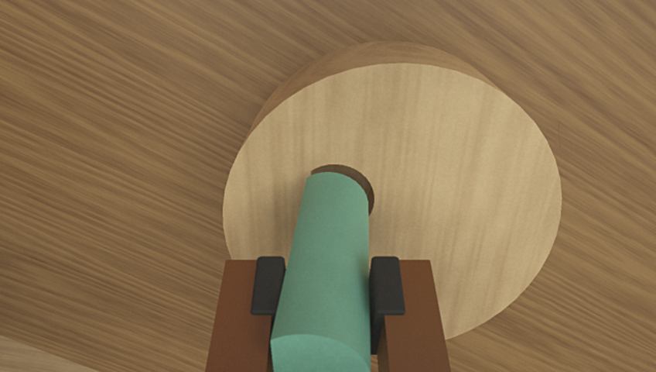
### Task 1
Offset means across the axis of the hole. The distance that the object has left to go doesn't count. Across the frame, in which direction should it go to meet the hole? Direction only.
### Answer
right
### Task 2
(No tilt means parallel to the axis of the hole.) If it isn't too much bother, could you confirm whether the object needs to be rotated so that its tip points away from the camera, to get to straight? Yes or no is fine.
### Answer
Yes
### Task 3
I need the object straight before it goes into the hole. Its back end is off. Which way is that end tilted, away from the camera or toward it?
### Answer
Away from the camera.
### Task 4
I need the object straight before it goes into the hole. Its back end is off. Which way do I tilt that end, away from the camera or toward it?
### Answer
Toward the camera.
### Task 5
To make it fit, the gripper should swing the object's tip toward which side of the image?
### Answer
Left
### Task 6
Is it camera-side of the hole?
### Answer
Yes.
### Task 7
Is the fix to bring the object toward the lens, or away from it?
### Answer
Away from the lens, 0.8 mm.
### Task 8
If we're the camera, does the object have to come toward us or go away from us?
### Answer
away from us
